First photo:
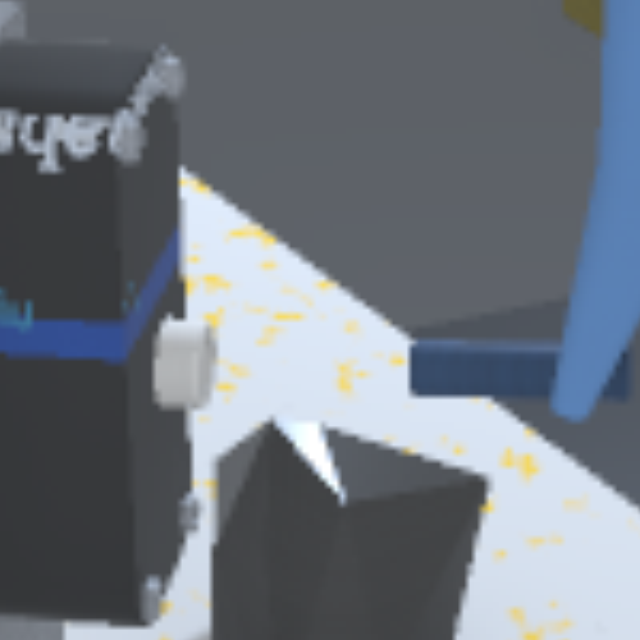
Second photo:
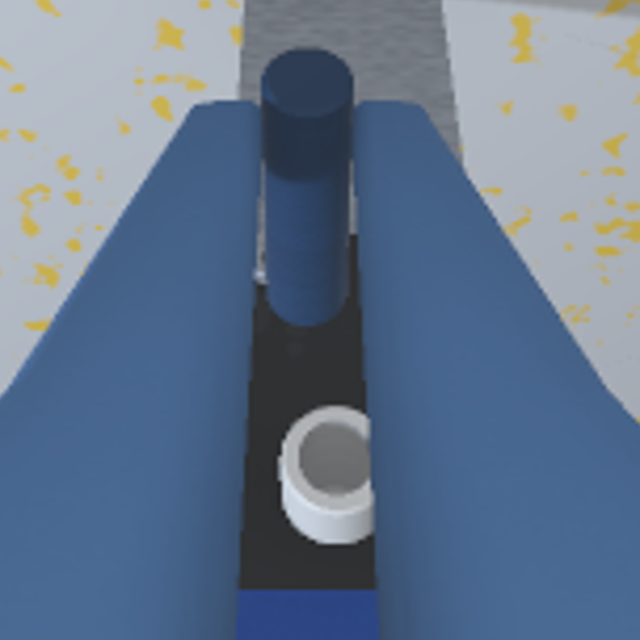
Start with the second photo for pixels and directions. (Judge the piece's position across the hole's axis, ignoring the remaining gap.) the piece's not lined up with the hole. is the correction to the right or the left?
to the right
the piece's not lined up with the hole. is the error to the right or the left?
to the left
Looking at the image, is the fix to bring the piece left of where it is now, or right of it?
The fix is to bring it right.
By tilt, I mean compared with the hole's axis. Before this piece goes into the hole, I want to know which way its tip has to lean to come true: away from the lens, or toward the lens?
Toward the lens
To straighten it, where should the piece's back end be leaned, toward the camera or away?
It should be leaned away from the camera.
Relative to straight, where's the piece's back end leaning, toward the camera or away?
It's leaning toward the camera.
